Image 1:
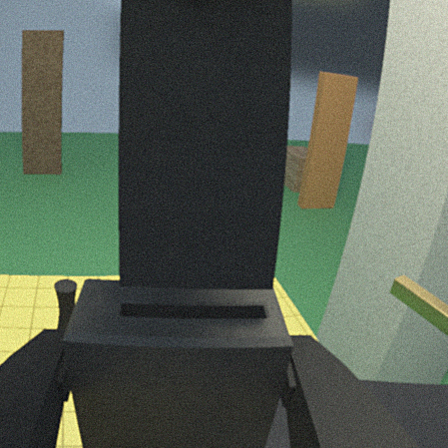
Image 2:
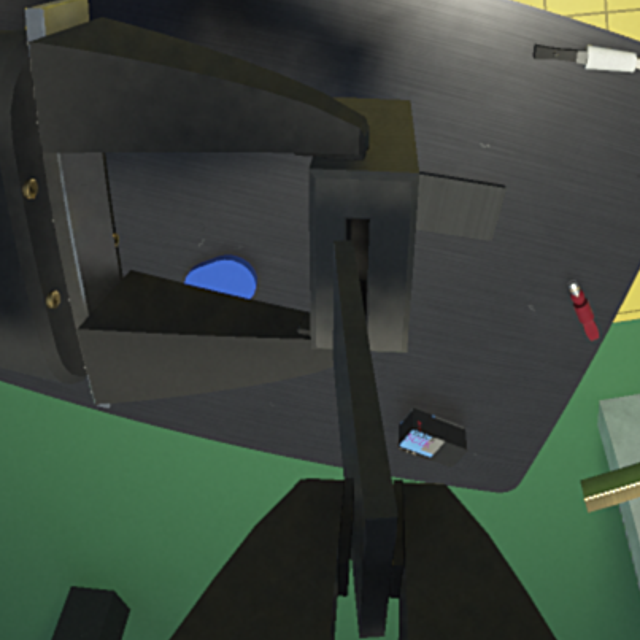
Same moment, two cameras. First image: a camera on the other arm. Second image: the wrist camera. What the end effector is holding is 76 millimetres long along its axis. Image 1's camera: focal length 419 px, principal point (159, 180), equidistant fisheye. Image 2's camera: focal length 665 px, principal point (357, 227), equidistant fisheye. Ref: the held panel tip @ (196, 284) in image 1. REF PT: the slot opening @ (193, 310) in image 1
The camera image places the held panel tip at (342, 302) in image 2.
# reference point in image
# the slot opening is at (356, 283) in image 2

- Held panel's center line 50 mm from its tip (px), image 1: (206, 44)
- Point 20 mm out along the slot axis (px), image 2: (352, 330)
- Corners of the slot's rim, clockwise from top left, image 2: (346, 219), (369, 220), (365, 340), (344, 339)
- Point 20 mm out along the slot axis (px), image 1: (197, 234)
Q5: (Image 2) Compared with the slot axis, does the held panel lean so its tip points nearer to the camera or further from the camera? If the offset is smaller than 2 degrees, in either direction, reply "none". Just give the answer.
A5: none
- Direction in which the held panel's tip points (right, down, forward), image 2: [-0.08, -0.45, 0.89]
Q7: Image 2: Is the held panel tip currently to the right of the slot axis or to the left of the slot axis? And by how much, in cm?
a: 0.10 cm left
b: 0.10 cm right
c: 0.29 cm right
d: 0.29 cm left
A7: d
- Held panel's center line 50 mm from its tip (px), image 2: (360, 460)
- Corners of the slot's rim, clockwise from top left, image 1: (121, 300), (263, 303), (267, 316), (119, 314)
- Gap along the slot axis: 0.91 cm
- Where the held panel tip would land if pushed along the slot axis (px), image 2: (344, 282)
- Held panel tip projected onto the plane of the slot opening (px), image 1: (194, 317)
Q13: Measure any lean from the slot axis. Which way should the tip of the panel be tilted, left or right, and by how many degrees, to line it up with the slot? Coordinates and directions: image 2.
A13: Right, 7 degrees
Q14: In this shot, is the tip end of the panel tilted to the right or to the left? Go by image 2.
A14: It's tilted to the left.
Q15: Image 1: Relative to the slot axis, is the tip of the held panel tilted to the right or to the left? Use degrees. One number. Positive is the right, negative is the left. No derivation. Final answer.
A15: 0
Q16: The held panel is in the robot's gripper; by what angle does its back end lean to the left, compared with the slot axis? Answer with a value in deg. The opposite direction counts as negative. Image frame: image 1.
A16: 0
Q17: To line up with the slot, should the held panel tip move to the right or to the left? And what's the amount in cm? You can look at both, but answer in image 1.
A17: Left, 0.03 cm
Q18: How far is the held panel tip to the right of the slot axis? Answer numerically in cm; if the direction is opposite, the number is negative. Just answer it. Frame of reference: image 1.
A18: 0.03
